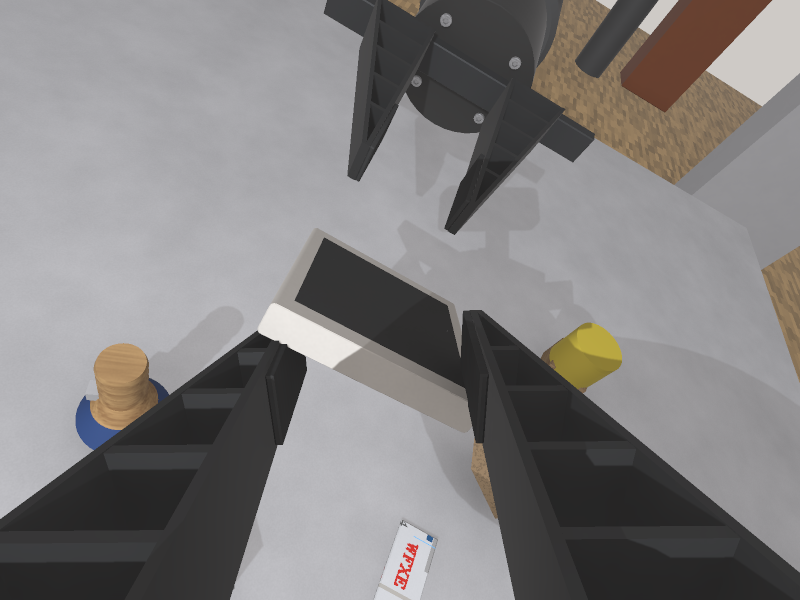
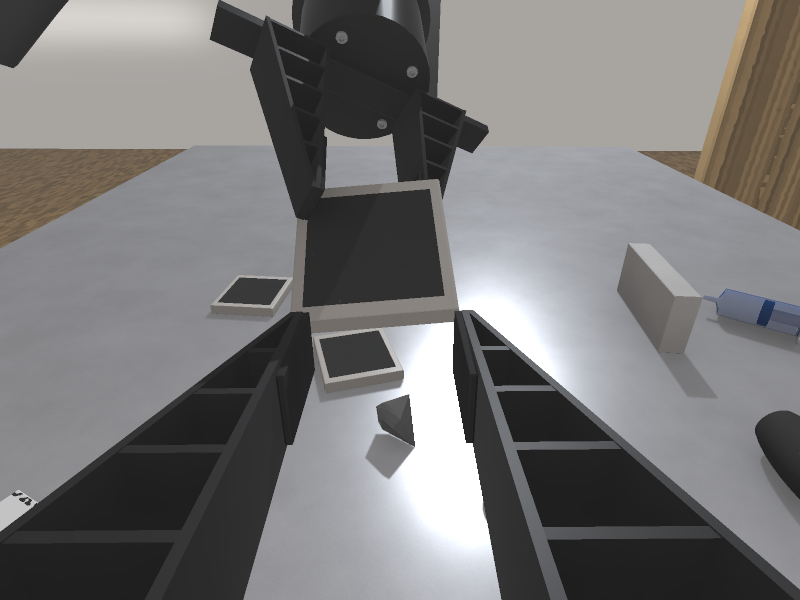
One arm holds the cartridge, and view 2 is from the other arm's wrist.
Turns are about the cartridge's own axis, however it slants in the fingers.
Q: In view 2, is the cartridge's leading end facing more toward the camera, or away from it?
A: toward

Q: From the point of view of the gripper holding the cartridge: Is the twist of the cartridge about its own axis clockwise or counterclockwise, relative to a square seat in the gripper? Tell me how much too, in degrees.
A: clockwise, 31°
